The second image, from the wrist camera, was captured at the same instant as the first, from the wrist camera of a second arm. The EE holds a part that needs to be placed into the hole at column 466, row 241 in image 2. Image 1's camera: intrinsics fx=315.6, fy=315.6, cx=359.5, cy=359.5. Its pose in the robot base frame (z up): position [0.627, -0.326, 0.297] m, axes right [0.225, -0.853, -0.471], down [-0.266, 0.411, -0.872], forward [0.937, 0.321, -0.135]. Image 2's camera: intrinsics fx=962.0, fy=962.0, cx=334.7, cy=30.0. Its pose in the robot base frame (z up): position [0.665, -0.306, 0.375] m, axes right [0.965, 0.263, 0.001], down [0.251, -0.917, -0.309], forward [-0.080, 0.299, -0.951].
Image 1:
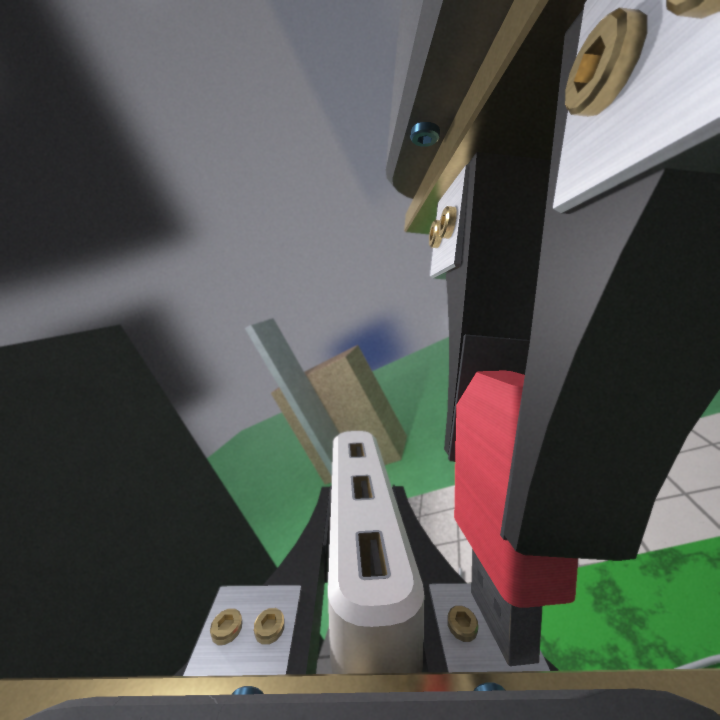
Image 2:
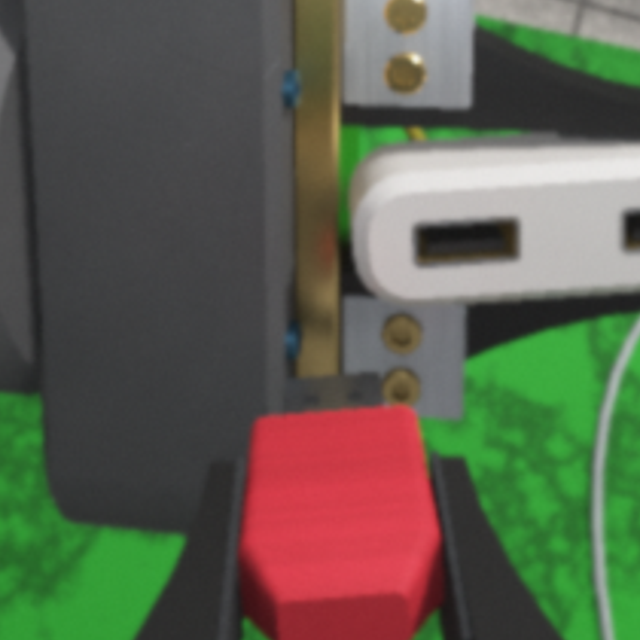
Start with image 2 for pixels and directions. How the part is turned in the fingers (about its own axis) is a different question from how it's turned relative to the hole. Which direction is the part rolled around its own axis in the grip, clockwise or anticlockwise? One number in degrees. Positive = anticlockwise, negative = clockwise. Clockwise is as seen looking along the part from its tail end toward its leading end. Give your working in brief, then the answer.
Across its leading end, its midline runs from (286, 394) to (380, 386)
Square in the fingers, that would run from (285, 391) to (381, 389)
So it's rolled about 3° anticlockwise
Answer: 3
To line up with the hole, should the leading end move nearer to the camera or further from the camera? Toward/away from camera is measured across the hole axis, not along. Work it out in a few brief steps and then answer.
Image 2: leading end at (333, 390), hole at (466, 241)
Image 1: leading end at (501, 624), hole at (371, 552)
Let g be the gap along the axis, d the offset away from image 2's camera, and s the offset to the right in image 2
s ≈ -19.9 mm
In image 2 it looks 10.7 mm out along the axis: 0.39 g + 0.9 d + 0.19 s = 10.7
In image 1 it looks -9.3 mm out along the axis: 0.78 g + 0.14 d + 0.61 s = -9.3
Solving: g = 0.8 mm, d = 15.7 mm
Answer: Nearer
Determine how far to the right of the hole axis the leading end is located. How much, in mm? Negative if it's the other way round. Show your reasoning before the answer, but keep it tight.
Leading end at (333, 390), hole at (466, 241)
Gap along the axis ≈ 0.8 mm
Pushed straight in, it lands at (333, 387)
Its miss has a component of 158.6 px to the left
Scale that way ≈ 7.96 px/mm
Offset = 158.6 / 7.96 = 19.9 mm
Answer: -19.9
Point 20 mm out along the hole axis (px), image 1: (370, 460)
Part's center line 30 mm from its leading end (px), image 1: (509, 436)
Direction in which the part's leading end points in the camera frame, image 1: [0.02, 0.99, 0.13]
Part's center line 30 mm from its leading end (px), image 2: (340, 556)
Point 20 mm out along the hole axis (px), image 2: (497, 314)
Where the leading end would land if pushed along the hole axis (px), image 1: (500, 628)
